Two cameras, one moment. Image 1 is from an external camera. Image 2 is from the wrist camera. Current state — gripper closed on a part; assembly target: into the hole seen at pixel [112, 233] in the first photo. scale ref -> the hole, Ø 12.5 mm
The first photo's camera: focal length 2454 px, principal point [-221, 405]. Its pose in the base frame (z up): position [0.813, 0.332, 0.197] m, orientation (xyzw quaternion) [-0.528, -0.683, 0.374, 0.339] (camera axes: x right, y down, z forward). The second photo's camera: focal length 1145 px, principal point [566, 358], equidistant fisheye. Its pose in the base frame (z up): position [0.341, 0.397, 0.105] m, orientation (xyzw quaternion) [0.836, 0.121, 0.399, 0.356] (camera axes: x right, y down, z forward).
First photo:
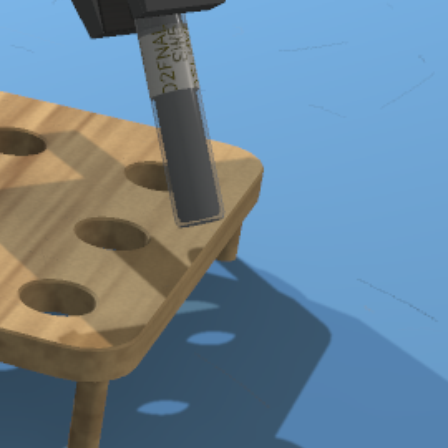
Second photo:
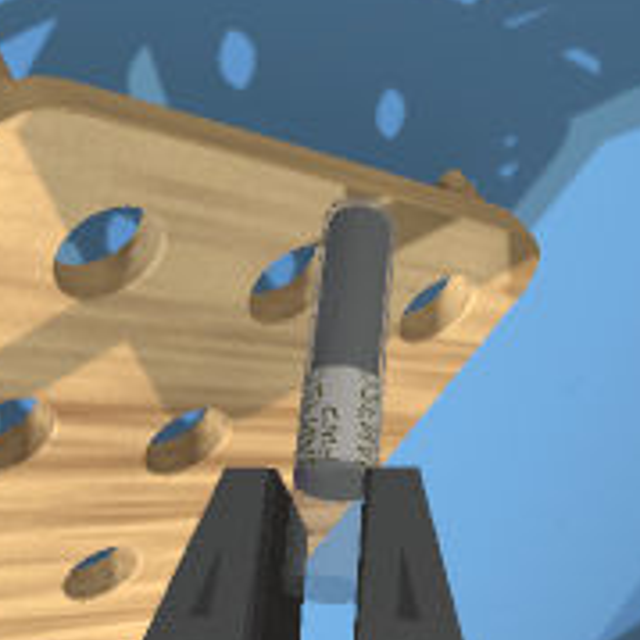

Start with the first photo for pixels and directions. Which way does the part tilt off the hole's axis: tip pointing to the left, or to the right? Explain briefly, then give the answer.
Tip at [200, 223]
30 mm back along its center line: [166, 50]
If it were straight, that would be at [228, 57]
The difference has a component of 62.3 px to the left
At about 6.05 px/mm, that's 62.3 / 6.05 = 10.3 mm
Its back end leans asin(10.3 / 30) = 20° that way, so its tip points to the right
Final answer: right
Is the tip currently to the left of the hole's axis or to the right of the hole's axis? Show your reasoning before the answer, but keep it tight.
Tip at [200, 223], hole at [112, 233]
Gap along the axis ≈ 4.5 mm
Pushed straight in, it lands at [196, 246]
Its miss has a component of 85.7 px to the right
Scale that way ≈ 5.9 px/mm
Offset = 85.7 / 5.9 = 14.5 mm
Final answer: right
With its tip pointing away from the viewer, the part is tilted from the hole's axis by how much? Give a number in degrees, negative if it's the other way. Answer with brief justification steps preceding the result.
If it were straight, the part would be seen about 66° from end-on
It's seen about 94° from end-on
Its back end leans 94 - 66 = 28° away from the viewer, so its tip points toward the viewer
Final answer: -28
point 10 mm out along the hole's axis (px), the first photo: [120, 180]
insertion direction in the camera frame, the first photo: [-0.07, 0.87, 0.49]
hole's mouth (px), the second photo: [296, 286]
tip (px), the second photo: [360, 217]
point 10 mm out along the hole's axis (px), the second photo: [334, 341]
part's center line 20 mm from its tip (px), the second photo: [345, 366]
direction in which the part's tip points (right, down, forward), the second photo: [-0.02, -0.86, 0.51]
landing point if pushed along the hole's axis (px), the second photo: [342, 193]
